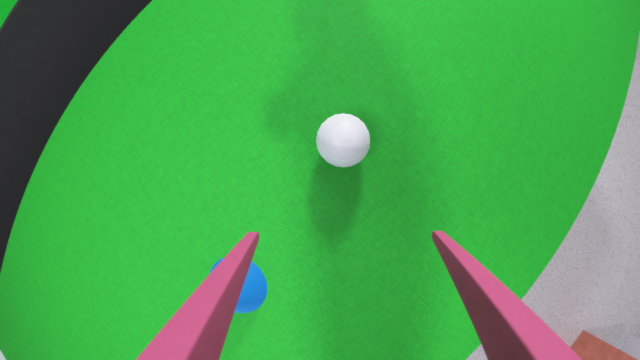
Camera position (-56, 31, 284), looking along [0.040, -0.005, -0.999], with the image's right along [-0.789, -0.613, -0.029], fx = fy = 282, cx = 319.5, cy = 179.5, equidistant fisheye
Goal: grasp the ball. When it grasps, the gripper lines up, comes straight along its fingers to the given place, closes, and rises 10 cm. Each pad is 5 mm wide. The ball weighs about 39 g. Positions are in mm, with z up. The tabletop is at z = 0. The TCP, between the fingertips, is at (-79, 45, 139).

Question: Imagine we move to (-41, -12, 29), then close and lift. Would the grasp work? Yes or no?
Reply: Yes

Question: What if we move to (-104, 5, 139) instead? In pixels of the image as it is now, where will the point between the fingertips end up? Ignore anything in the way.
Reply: (427, 204)

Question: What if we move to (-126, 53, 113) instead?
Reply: (392, 282)

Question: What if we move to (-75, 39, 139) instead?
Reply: (348, 222)

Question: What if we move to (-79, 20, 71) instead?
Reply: (360, 196)

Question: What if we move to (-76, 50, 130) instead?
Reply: (335, 238)

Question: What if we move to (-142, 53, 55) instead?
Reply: (392, 270)

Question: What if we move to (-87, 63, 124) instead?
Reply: (335, 264)

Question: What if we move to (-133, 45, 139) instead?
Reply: (421, 291)
